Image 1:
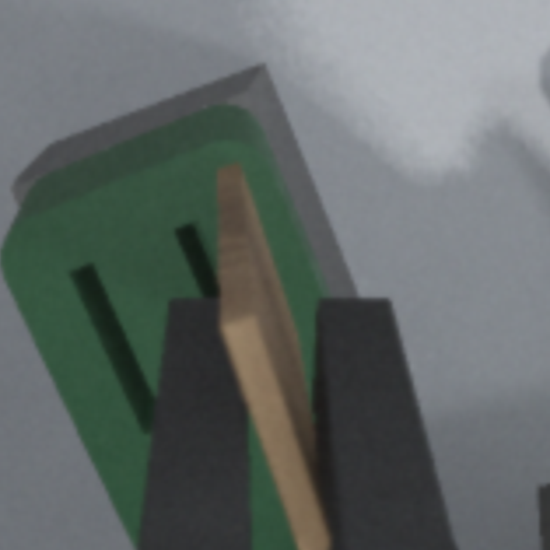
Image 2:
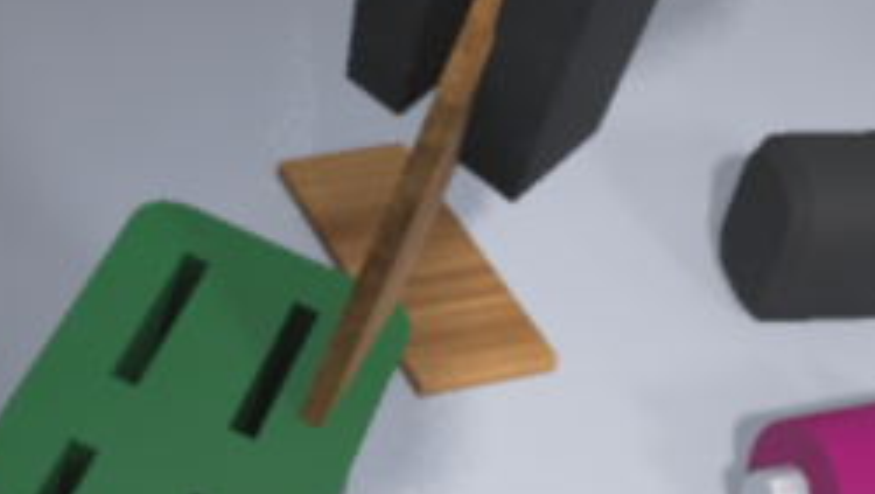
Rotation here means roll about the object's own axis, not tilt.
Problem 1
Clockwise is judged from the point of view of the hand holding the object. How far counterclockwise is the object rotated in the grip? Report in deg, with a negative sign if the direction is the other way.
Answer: 19
